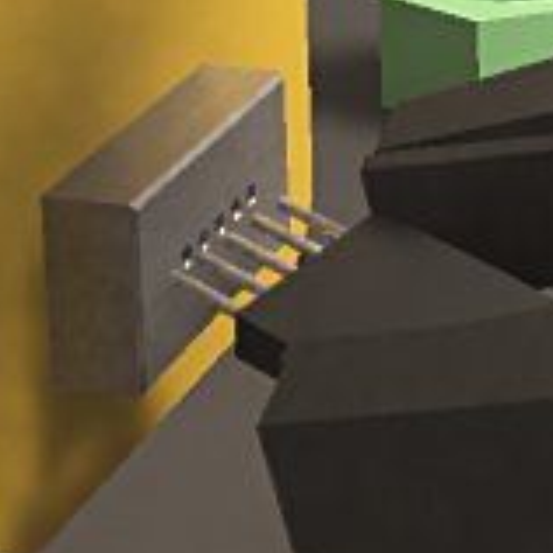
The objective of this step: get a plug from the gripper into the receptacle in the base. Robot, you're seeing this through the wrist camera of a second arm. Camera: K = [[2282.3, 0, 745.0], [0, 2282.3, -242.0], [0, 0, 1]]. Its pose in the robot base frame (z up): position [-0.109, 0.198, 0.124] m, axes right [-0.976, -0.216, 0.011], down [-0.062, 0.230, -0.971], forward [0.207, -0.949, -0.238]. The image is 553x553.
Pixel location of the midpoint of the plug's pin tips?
(228,239)
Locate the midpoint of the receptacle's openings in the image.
(220,224)
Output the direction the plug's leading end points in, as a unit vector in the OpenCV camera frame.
[-0.84, -0.30, 0.45]
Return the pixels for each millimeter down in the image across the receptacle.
15.0
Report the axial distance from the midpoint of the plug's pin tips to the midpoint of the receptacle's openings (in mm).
2.0 mm
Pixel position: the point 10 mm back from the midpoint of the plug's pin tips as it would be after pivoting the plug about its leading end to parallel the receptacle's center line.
(368,254)
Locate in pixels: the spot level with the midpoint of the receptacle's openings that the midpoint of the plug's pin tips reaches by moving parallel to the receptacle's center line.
(201,235)
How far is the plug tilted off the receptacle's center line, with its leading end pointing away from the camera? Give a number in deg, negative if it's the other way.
12
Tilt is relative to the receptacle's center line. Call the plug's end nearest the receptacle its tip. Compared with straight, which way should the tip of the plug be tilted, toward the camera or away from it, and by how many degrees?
Toward the camera, 12°
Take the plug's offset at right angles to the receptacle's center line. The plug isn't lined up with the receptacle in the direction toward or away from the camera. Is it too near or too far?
Too near
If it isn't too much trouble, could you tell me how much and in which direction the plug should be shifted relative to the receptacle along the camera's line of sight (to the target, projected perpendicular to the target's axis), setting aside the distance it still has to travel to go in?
2.8 mm away from the camera
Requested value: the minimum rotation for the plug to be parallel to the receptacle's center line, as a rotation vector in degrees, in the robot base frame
[0, 10, 18]
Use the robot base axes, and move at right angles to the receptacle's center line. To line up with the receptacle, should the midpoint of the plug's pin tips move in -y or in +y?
-y
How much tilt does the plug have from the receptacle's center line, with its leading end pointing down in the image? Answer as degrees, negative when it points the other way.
-17
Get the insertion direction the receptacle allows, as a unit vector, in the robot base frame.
[1.00, 0.00, 0.00]
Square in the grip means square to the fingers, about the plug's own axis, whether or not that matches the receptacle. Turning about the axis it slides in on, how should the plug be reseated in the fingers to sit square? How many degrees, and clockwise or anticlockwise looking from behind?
4 degrees clockwise
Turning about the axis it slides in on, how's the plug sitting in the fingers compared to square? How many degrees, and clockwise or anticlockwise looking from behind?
4 degrees anticlockwise
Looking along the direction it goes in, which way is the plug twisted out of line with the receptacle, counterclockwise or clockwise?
It's twisted 9° counterclockwise out of line.
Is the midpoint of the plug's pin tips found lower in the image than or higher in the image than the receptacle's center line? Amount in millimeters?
Lower, 0.9 mm
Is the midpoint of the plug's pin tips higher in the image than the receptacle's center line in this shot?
No
